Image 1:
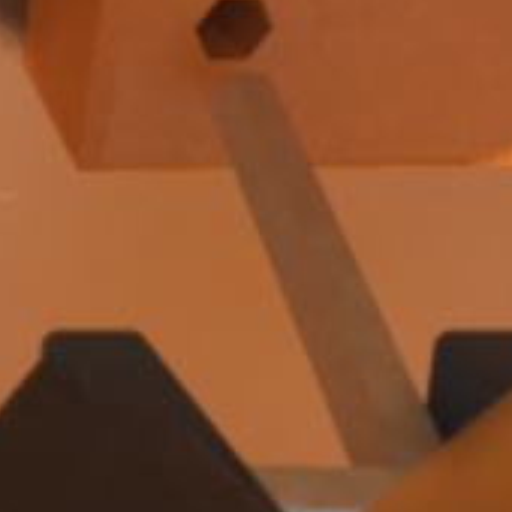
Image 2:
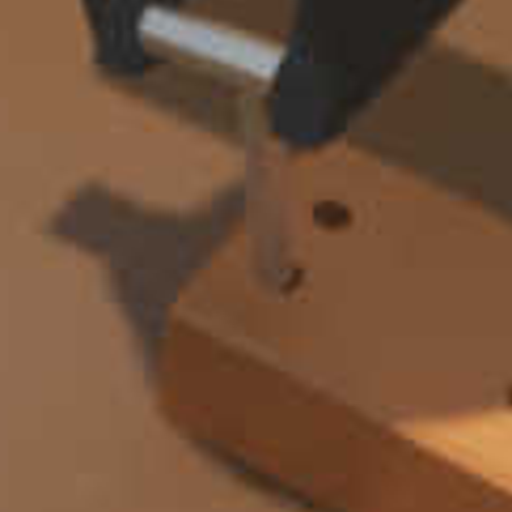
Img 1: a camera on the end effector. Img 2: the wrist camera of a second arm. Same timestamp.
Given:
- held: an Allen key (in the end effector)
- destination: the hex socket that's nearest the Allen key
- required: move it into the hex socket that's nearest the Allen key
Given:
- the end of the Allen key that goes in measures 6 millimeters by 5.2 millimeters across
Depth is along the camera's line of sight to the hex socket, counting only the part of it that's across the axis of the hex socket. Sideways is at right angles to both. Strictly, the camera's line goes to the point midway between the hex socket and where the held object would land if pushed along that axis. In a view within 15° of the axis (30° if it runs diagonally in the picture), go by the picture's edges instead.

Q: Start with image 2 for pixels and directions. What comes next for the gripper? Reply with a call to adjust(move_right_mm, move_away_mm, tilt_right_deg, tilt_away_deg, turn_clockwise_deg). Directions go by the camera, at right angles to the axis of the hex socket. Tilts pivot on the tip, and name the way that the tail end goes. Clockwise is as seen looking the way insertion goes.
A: adjust(1.6, 4.1, 7, 9, 0)
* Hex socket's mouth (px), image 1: x=234, y=28
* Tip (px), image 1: x=240, y=95
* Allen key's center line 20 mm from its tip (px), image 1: x=312, y=261
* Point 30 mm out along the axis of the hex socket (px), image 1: x=399, y=208
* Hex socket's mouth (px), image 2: x=284, y=275
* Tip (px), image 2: x=272, y=275
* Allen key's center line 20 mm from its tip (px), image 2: x=267, y=184
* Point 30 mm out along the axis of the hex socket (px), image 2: x=311, y=116
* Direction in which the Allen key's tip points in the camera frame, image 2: [0.12, 0.44, 0.89]
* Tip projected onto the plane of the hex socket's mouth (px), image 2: x=269, y=294
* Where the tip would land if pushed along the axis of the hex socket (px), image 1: x=224, y=76

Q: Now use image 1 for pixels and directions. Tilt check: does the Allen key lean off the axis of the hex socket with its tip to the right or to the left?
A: Right
